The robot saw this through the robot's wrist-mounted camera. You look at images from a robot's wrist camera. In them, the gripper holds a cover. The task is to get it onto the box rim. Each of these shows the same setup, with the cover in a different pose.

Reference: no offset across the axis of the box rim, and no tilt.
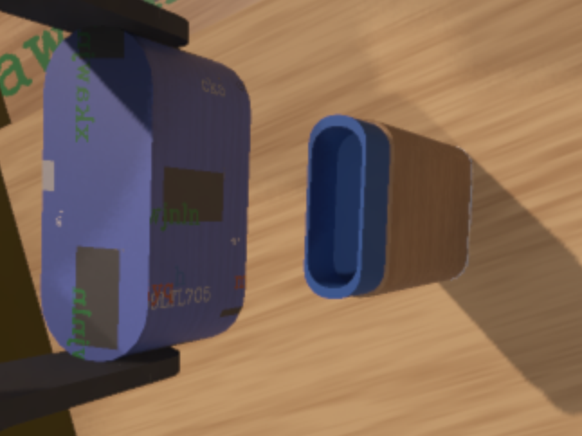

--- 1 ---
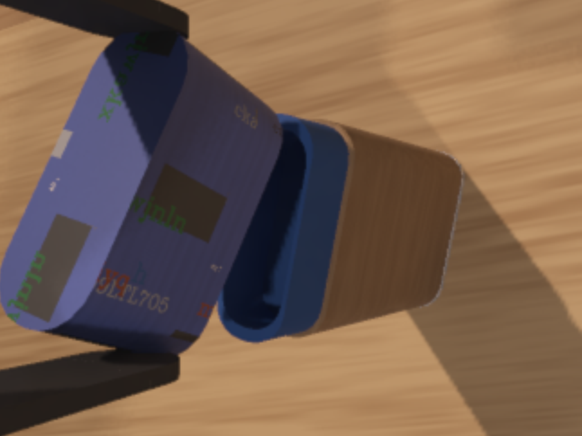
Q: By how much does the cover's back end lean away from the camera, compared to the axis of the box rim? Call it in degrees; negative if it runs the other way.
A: +3

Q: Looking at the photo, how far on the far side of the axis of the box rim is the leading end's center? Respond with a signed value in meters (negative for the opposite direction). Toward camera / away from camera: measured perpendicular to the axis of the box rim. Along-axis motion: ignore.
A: +0.004

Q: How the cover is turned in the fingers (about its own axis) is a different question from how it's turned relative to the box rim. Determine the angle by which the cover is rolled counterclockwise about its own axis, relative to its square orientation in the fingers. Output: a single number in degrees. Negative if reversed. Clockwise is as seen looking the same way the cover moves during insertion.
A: -11

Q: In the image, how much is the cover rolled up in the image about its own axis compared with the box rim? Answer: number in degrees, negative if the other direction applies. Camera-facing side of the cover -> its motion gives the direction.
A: -3

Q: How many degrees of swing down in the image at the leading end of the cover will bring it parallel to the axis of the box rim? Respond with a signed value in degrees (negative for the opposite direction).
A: -18
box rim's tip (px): (263,229)
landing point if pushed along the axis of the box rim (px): (247,225)
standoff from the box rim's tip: 0.016 m
